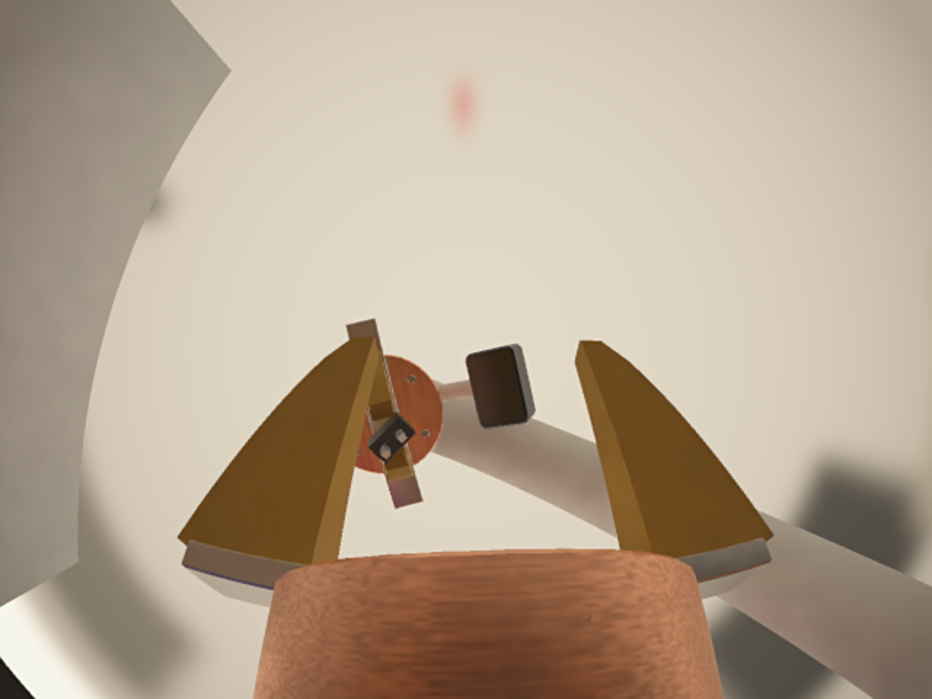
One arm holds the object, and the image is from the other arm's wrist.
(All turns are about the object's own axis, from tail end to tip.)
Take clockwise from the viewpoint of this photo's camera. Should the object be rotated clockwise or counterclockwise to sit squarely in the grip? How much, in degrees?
Clockwise, 31°

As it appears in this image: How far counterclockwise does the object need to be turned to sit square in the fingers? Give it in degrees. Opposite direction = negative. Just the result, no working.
-31

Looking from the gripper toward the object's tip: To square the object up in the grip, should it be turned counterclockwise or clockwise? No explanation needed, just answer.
Counterclockwise
